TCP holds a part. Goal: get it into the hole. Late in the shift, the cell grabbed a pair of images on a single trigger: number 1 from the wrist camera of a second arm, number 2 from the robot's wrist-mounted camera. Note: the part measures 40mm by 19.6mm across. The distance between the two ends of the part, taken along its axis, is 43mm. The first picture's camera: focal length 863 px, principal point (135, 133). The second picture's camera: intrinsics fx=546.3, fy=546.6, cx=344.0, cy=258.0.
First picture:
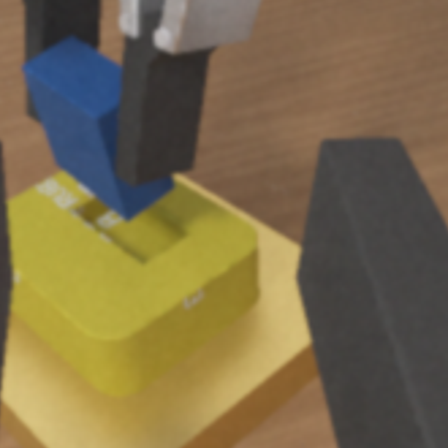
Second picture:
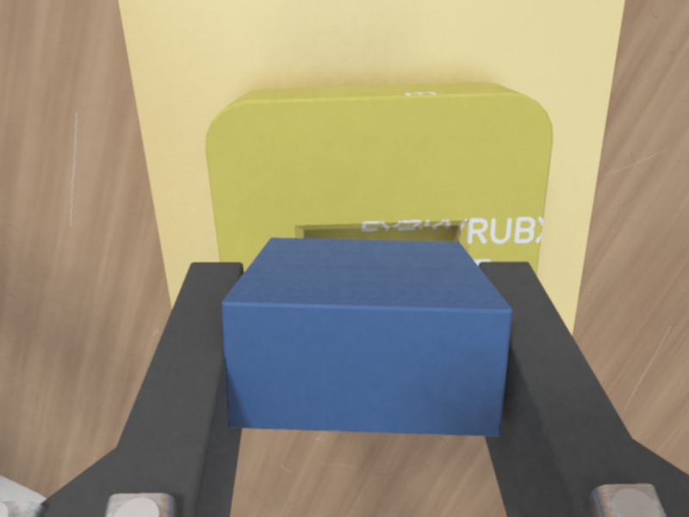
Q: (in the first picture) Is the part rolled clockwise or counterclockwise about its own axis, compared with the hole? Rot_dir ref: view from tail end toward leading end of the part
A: clockwise
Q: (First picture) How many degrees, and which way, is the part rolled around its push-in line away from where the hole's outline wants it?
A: 3° clockwise.
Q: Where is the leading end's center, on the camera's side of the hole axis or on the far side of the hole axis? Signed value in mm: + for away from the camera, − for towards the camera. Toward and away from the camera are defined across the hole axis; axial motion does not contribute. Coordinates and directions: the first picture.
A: -9
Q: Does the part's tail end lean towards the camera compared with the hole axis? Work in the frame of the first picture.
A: yes
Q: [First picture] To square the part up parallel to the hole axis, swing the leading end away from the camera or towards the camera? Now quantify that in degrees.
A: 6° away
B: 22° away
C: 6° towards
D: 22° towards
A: C
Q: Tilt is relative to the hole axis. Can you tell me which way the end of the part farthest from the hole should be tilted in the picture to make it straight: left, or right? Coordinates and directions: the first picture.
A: Right
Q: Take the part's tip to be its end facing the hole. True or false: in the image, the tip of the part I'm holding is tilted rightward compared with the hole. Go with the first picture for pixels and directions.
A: True
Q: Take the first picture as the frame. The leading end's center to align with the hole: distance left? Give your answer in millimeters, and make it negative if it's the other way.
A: -3
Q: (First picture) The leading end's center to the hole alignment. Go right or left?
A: right
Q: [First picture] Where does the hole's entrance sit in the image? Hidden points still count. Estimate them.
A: (128, 217)
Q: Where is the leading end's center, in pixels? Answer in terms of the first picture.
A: (114, 176)
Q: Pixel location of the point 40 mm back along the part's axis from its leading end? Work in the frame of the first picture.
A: (85, 81)
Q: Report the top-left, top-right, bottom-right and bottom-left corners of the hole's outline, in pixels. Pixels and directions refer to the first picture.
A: (70, 206), (115, 180), (190, 229), (143, 259)
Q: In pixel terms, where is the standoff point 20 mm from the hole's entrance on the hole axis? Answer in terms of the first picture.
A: (122, 171)
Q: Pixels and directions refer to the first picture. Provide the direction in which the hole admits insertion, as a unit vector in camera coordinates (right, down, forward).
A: [0.10, 0.83, 0.55]
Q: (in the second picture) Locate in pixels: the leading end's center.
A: (363, 283)
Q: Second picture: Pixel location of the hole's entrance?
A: (382, 267)
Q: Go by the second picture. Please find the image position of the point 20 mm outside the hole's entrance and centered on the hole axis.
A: (388, 302)
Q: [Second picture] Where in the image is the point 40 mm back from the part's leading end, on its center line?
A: (364, 363)
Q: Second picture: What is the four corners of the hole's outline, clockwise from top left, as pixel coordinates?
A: (302, 232), (462, 227), (458, 299), (307, 303)
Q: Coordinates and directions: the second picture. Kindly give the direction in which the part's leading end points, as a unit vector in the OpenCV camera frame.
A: [0.03, -0.25, 0.97]
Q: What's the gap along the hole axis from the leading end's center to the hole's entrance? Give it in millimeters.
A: 25 mm
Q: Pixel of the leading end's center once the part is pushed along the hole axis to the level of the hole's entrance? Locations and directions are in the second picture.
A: (359, 241)
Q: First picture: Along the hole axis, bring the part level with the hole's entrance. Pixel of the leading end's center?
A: (122, 235)
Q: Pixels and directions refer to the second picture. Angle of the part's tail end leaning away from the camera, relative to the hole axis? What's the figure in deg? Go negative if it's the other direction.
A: -9
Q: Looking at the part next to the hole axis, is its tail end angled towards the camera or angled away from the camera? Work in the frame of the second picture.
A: towards
